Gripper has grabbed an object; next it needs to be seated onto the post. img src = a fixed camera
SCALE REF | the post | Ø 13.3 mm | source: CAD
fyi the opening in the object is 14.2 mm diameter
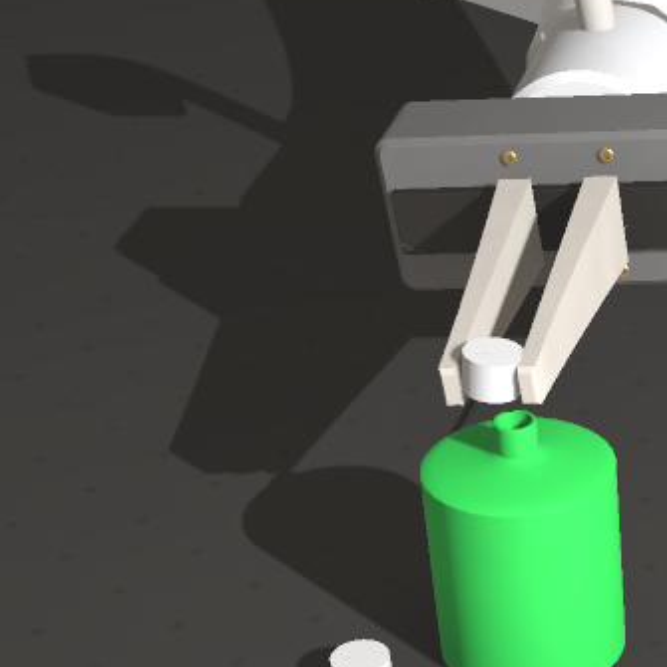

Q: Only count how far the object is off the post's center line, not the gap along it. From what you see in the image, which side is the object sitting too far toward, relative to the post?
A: The left
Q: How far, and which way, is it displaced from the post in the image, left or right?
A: 5.7 mm left
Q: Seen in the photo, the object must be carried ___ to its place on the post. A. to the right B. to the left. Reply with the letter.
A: A
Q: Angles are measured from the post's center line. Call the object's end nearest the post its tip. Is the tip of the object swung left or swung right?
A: It's swung left.
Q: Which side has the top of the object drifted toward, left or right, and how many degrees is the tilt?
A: Right, 6°
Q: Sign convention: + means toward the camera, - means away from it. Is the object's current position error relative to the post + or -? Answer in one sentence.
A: The error is -.
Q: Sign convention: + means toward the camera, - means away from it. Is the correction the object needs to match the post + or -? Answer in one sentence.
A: The correction is +.
